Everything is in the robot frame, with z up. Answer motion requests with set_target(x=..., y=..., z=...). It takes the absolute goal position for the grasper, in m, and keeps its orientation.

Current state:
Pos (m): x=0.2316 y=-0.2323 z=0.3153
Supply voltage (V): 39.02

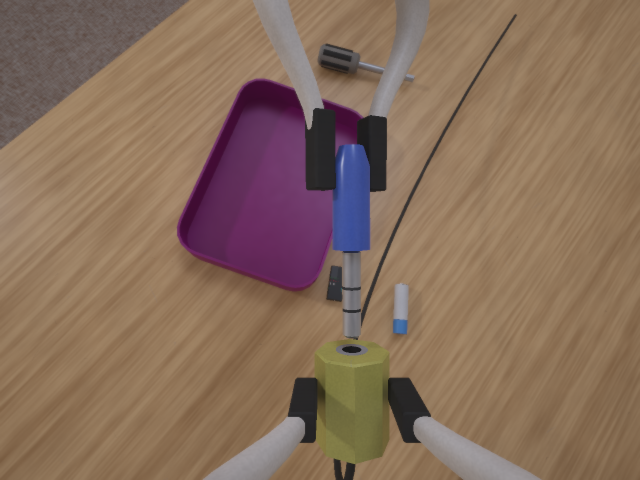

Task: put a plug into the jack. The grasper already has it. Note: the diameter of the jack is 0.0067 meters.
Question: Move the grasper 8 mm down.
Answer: set_target(x=0.2316, y=-0.2323, z=0.3073)
